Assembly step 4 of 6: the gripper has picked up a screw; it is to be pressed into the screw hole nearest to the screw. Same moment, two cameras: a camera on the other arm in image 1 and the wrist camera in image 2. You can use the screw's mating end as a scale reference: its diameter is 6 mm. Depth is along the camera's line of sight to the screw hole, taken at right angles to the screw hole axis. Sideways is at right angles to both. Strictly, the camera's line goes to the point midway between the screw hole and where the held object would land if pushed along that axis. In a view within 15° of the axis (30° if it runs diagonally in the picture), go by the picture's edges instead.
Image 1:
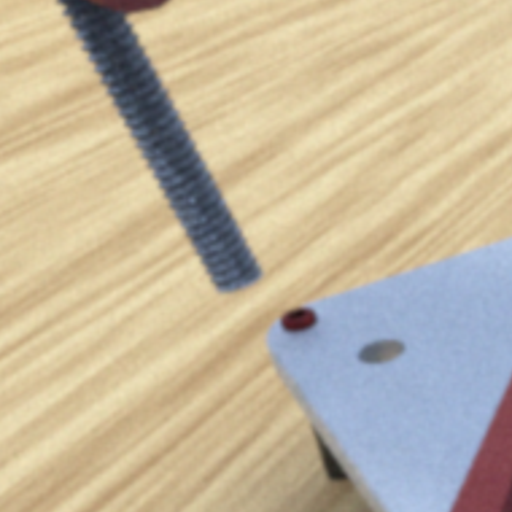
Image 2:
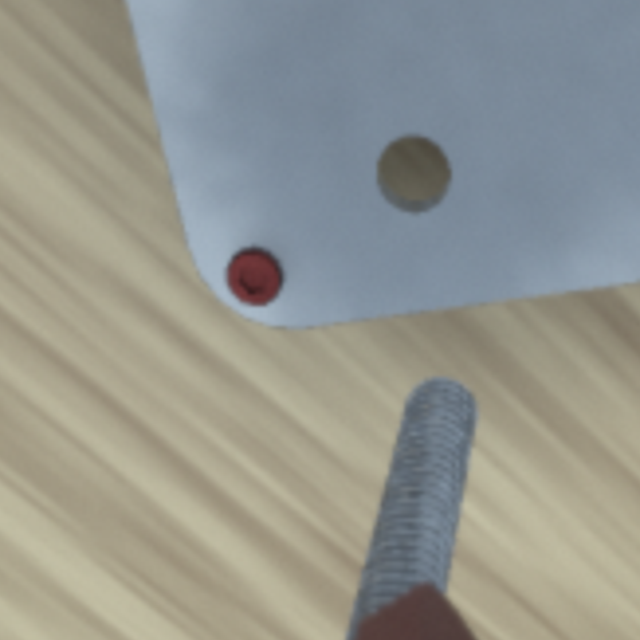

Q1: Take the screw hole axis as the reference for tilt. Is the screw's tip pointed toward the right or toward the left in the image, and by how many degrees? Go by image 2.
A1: Toward the right, 3°
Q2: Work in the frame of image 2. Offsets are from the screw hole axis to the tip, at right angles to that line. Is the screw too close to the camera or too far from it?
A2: Too far
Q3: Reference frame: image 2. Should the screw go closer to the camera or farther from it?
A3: Closer
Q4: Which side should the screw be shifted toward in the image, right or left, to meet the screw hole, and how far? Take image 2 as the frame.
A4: Left, 5 mm
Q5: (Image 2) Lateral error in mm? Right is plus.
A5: 5 mm
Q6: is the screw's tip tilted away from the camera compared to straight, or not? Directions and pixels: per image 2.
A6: no
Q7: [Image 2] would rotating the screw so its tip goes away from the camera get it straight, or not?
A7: yes
